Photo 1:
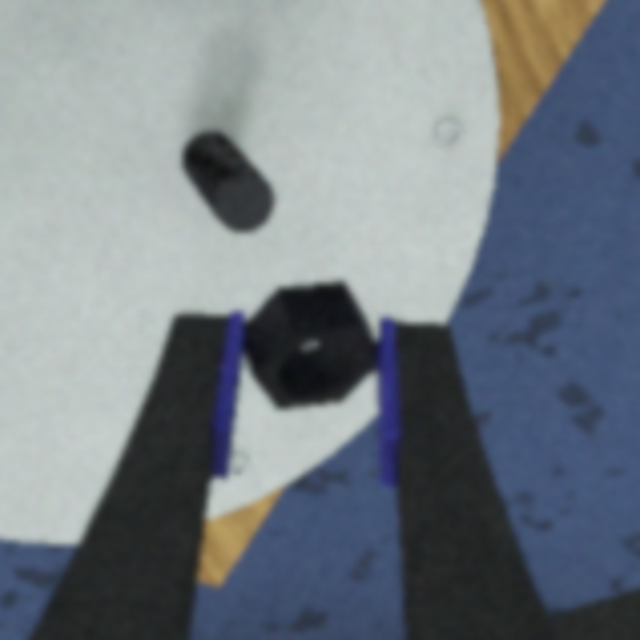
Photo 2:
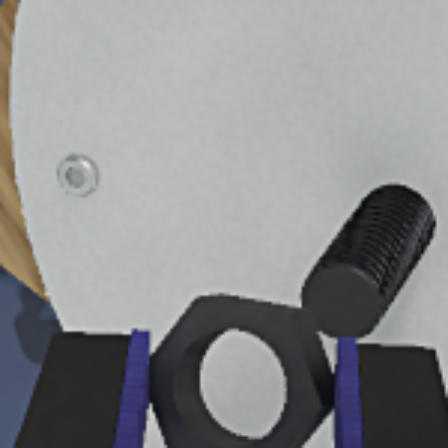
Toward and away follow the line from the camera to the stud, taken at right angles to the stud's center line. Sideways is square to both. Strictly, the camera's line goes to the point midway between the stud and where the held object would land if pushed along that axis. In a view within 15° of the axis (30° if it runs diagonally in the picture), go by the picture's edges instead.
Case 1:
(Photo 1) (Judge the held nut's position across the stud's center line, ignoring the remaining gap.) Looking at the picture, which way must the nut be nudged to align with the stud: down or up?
Up
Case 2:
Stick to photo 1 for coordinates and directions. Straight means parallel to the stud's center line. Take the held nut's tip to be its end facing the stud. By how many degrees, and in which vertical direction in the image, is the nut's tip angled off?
24° up
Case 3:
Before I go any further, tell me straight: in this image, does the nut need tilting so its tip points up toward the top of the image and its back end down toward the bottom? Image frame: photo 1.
No
